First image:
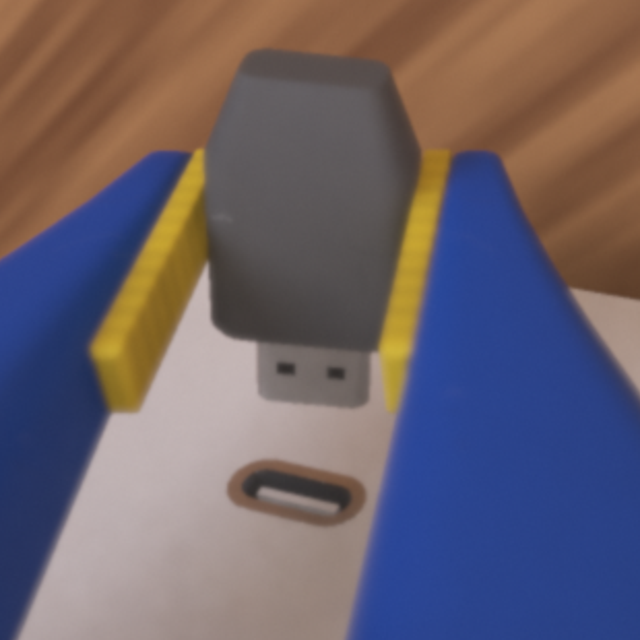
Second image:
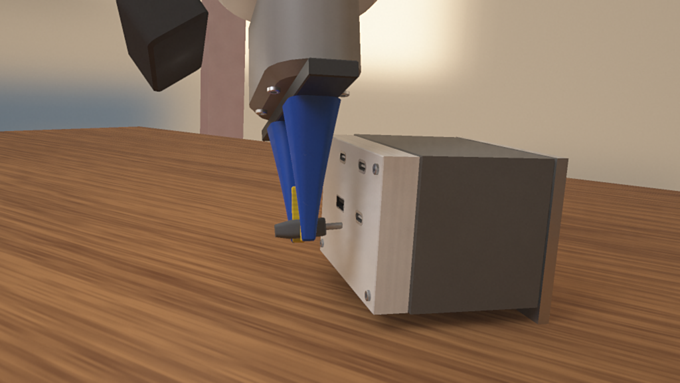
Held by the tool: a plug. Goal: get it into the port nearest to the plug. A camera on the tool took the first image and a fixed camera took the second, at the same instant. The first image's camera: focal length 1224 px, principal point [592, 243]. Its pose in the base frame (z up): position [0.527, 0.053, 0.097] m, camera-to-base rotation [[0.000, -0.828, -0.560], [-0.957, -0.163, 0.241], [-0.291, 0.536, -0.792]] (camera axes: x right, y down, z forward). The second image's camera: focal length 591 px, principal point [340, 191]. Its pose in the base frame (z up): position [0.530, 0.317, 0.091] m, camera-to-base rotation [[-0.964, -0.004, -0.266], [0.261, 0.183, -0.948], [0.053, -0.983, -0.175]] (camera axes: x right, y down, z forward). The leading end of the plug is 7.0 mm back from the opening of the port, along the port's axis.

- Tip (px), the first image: [314, 396]
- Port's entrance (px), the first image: [296, 492]
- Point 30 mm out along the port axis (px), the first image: [231, 149]
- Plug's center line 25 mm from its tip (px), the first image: [315, 90]
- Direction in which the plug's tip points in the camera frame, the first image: [-0.12, 0.86, 0.50]
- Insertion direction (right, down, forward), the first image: [0.00, 0.83, 0.56]
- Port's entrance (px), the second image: [358, 217]
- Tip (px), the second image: [341, 225]
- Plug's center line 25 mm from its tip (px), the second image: [279, 230]
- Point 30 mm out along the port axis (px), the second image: [285, 218]
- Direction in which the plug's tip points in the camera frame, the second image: [0.98, -0.07, 0.16]
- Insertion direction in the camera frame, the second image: [0.96, 0.00, 0.27]
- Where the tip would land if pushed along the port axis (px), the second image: [357, 225]
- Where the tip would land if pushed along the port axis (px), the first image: [325, 464]

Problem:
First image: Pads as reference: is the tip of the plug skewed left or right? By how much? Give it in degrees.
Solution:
Left, 7 degrees

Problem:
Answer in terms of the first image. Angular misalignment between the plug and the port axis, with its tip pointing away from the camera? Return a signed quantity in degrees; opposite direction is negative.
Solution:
-1

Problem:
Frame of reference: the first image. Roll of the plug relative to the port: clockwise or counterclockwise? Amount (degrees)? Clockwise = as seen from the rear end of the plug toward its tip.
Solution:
Counterclockwise, 17 degrees

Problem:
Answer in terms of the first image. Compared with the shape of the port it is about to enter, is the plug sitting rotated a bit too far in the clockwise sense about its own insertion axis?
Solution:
No

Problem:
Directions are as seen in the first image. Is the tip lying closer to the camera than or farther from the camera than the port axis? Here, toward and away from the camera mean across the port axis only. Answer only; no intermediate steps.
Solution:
Farther

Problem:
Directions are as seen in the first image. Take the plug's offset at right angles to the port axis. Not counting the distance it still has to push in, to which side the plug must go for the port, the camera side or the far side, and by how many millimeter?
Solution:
To the camera side, 2.3 mm.

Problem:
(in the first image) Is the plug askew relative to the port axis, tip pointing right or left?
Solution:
Left

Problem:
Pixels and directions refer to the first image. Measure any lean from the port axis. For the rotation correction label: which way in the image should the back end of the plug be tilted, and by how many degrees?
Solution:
Left, 7°

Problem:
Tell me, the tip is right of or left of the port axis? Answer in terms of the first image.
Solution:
Right

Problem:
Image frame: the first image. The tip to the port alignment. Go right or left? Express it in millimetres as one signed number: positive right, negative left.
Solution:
-2.5

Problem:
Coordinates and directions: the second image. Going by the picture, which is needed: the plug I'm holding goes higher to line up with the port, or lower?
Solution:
higher

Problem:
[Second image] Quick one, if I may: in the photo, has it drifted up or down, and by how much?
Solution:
Down, 3.1 mm
